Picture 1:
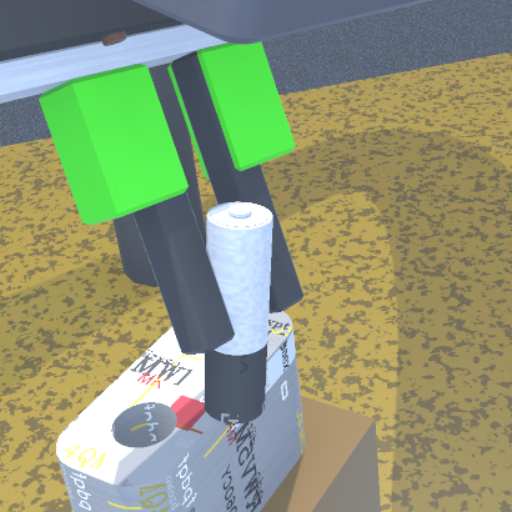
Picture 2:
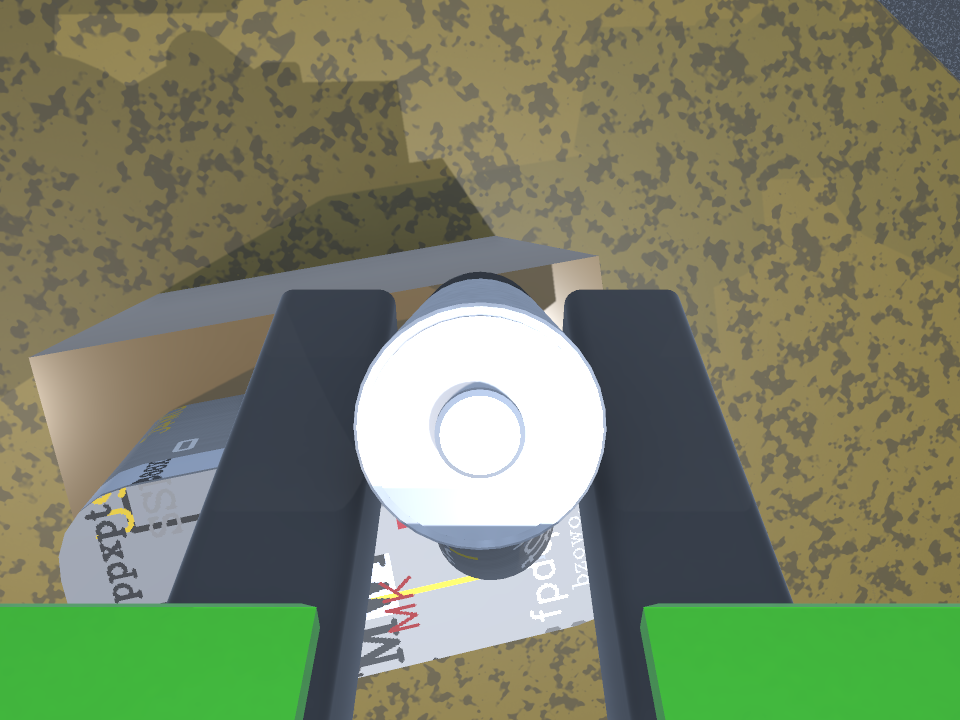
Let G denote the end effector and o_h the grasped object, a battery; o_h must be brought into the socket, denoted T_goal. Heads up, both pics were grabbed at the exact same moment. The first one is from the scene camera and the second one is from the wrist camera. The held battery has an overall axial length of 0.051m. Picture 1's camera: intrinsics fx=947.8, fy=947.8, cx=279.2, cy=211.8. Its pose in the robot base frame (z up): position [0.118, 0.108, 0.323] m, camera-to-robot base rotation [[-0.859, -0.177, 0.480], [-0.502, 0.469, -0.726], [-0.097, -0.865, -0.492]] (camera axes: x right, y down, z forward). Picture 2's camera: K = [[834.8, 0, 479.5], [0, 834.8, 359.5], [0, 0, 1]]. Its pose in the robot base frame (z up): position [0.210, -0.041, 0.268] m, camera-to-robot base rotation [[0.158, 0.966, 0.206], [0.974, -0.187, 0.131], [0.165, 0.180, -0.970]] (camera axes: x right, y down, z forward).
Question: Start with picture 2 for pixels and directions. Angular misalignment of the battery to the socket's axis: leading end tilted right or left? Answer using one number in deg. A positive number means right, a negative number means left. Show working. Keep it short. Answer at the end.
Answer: Leading end at (479, 333)
50 mm back along its center line: (479, 430)
If it were straight, that would be at (623, 464)
The difference has a component of 141.4 px left
At about 17.18 px/mm, that's 141.4 / 17.18 = 8.2 mm
Its back end leans asin(8.2 / 50) = 9° that way, so its leading end points right
Answer: +9
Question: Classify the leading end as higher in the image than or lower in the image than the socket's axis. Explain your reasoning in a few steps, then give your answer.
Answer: Leading end at (479, 333), socket at (495, 523)
Gap along the axis ≈ 16.9 mm
Pushed straight in, it lands at (459, 315)
Its miss has a component of 209.8 px up in the image
Scale that way ≈ 6.99 px/mm
Offset = 209.8 / 6.99 = 30.0 mm
Answer: Higher
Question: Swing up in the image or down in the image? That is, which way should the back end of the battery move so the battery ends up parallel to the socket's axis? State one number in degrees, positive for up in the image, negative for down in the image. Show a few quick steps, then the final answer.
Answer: Leading end at (479, 333)
50 mm back along its center line: (479, 430)
If it were straight, that would be at (623, 464)
The difference has a component of 37.1 px up in the image
At about 17.02 px/mm, that's 37.1 / 17.02 = 2.2 mm
Its back end leans asin(2.2 / 50) = 3° that way, so its leading end points down in the image
Answer: -3
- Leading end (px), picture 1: (234, 406)
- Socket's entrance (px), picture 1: (144, 424)
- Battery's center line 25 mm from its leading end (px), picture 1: (237, 314)
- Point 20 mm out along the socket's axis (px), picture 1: (130, 364)
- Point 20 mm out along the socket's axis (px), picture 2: (526, 585)
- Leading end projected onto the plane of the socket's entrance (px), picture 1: (242, 459)
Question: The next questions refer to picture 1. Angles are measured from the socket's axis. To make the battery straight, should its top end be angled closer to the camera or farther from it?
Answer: It should be angled closer to the camera.
